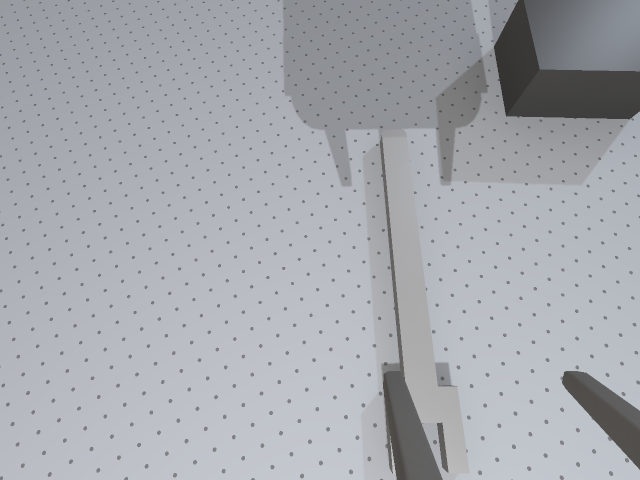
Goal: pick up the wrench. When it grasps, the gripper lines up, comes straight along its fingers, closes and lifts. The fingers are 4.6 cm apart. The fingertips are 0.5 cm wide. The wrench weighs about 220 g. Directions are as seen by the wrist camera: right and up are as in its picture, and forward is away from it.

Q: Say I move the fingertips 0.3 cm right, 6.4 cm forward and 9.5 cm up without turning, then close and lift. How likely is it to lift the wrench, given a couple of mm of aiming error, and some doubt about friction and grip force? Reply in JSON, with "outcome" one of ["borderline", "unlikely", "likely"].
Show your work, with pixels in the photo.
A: Open fingertips: (375, 123) and (472, 121)
Their height above the table: 5.2 cm
Way in: clear.
Between the pads: nothing. They close 5.1 cm short of it.
Answer: {"outcome": "unlikely"}

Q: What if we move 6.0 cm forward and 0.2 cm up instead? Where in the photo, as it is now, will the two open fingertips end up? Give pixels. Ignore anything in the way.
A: (370, 320) and (469, 319)

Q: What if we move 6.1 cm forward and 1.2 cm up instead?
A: (369, 299) and (468, 299)

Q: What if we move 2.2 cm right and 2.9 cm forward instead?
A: (441, 345) and (566, 345)

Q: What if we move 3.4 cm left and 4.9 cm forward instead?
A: (295, 331) and (402, 331)
